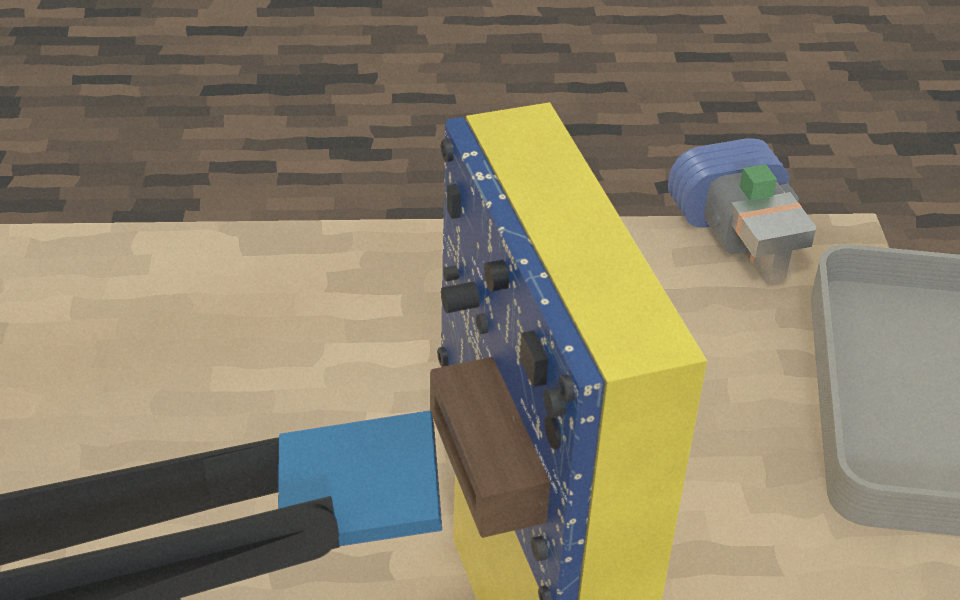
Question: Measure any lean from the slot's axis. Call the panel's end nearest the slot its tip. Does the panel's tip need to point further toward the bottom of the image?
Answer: No
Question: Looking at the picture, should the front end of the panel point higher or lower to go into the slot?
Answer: higher
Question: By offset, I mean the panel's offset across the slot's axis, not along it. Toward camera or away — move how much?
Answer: 3.7 mm toward the camera.
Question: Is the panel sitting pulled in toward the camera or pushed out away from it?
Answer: Pushed out away from the camera, 3.7 mm.
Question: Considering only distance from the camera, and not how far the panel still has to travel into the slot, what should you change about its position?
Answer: Move it closer to the camera
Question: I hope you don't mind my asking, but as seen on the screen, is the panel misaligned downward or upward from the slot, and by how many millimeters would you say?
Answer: Downward, 3.1 mm
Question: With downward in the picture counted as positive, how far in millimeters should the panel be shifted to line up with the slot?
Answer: -3.1 mm
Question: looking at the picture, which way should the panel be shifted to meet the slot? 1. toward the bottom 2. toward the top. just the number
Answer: 2
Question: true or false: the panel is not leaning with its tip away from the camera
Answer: true
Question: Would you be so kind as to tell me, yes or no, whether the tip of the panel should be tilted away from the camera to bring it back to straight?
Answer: Yes
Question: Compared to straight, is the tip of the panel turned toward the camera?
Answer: Yes
